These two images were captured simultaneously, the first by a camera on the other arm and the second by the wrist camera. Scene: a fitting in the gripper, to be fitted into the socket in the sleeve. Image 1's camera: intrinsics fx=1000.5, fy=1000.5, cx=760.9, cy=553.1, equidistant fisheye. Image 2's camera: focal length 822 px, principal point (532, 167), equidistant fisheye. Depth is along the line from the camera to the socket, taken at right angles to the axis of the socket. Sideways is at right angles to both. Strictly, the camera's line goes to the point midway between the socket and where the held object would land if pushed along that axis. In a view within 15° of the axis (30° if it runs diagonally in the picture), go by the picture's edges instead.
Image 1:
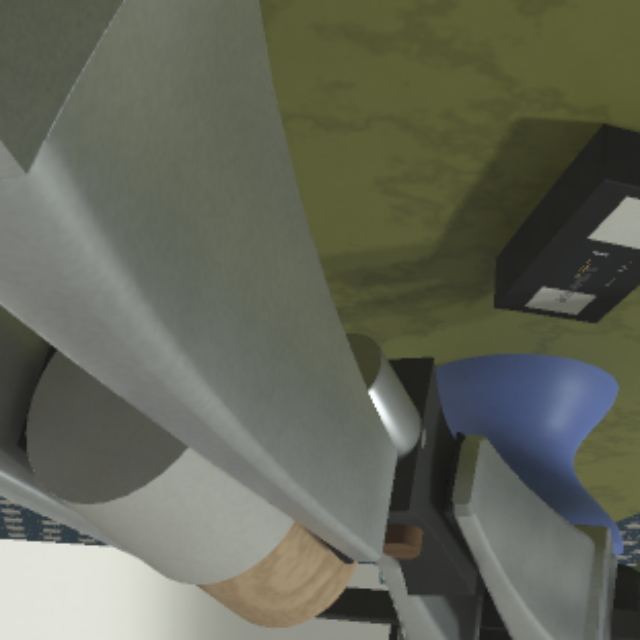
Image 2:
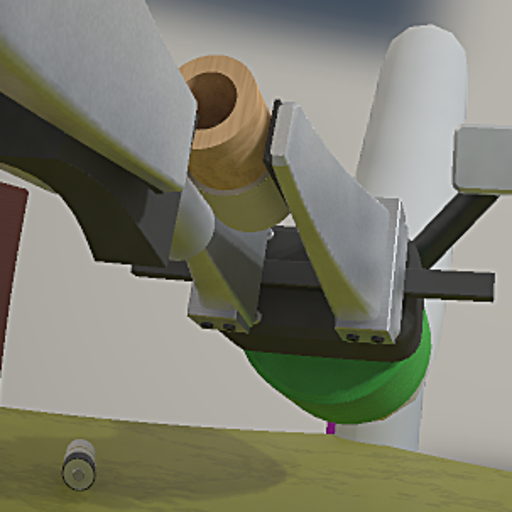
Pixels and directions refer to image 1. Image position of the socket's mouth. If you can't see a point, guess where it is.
(287, 548)
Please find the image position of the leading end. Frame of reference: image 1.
(340, 369)
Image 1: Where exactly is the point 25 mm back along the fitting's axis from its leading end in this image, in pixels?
(390, 444)
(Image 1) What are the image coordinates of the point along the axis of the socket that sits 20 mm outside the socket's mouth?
(339, 595)
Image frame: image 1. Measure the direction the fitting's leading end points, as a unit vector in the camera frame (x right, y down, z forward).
[0.00, -0.37, -0.93]
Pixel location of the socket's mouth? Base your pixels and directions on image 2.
(205, 100)
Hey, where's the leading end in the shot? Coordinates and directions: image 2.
(182, 228)
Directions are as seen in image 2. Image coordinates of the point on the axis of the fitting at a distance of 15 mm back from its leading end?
(156, 198)
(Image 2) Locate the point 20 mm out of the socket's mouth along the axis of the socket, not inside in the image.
(177, 50)
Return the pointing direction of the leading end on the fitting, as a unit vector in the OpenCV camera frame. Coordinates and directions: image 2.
[-0.05, 0.43, 0.90]
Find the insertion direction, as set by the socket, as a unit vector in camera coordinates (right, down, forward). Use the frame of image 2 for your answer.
[-0.05, 0.43, 0.90]
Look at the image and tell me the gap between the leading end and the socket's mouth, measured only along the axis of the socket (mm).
1.9
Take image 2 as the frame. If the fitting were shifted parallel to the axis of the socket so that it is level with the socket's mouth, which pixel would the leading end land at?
(185, 231)
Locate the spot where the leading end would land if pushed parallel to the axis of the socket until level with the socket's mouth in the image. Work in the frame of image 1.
(336, 363)
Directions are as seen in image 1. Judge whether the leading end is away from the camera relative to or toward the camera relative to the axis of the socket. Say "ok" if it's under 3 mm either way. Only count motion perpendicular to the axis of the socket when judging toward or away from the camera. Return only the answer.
Away
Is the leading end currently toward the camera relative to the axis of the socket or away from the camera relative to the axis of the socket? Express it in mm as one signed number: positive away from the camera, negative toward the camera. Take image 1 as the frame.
20.0
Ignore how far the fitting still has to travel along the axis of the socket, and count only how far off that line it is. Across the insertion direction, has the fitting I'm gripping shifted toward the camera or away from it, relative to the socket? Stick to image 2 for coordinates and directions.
It has shifted toward the camera.
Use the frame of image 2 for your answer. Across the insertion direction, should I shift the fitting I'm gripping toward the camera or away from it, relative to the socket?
I should shift it away from the camera.
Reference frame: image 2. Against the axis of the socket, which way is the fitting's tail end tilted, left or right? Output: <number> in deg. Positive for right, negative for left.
0
